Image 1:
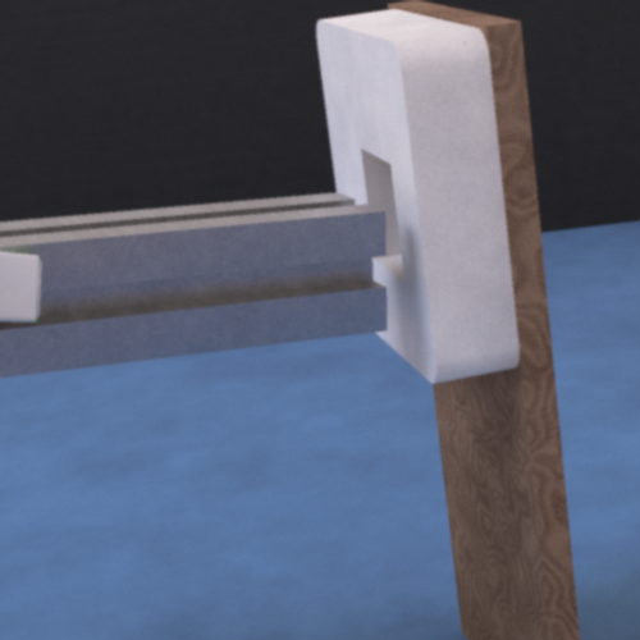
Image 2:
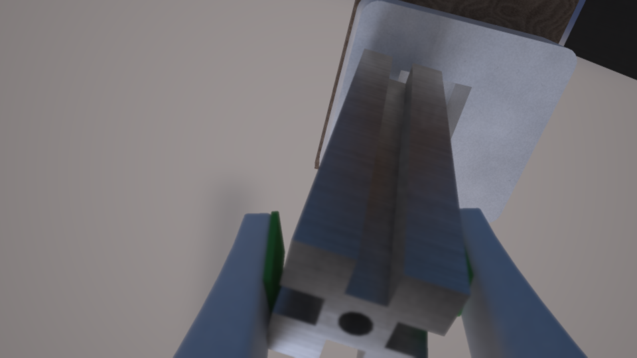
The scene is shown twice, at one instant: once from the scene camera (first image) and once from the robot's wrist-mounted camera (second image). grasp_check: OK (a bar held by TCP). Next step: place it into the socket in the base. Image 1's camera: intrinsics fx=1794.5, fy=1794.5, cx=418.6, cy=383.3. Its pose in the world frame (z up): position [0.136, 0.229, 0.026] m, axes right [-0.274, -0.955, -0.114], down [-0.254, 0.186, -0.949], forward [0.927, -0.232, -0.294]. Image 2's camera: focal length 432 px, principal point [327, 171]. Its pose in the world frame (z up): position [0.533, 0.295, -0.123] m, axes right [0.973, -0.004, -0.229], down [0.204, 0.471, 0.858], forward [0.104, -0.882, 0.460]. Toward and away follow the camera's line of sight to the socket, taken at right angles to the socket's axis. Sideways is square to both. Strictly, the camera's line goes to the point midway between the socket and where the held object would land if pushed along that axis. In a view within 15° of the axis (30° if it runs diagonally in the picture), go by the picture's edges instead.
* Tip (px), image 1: [362, 260]
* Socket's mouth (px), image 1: [382, 213]
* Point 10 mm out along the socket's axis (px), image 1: [345, 219]
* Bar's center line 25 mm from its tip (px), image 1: [269, 270]
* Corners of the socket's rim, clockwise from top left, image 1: [360, 148], [390, 164], [404, 281], [374, 259]
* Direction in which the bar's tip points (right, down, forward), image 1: [0.91, -0.12, 0.40]
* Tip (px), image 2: [390, 96]
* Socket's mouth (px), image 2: [424, 113]
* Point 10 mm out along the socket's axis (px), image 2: [429, 121]
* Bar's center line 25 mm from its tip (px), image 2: [386, 123]
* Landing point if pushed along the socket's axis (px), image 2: [387, 87]
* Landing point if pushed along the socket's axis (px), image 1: [404, 252]
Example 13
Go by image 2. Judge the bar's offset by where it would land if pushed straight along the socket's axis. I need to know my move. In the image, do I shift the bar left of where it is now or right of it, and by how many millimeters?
Right of it, 9.2 mm
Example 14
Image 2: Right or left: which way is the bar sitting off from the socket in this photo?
left
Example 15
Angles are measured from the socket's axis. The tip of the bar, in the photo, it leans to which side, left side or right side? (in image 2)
right
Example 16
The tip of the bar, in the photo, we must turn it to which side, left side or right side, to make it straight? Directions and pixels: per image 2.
left
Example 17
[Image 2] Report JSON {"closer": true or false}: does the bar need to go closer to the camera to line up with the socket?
{"closer": false}
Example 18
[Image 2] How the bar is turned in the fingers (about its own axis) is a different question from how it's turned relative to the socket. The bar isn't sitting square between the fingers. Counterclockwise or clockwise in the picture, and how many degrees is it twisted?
Clockwise, 16°
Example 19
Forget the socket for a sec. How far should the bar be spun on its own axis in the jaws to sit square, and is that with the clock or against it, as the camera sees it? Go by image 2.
16 degrees against the clock
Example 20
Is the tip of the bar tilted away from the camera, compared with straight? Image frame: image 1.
Yes
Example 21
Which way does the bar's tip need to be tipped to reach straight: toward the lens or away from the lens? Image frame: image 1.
Toward the lens, by 10°.
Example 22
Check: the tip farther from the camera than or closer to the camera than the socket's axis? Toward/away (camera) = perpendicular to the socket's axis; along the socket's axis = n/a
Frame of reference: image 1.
Closer
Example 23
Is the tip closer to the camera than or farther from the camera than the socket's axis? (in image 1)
Closer
